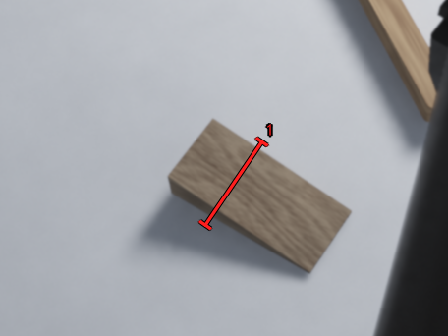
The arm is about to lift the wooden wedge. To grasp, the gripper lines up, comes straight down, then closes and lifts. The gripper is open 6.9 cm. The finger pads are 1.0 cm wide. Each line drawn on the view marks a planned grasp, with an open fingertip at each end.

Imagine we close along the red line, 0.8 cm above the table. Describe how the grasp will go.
It's held firmly, and lifts cleanly.
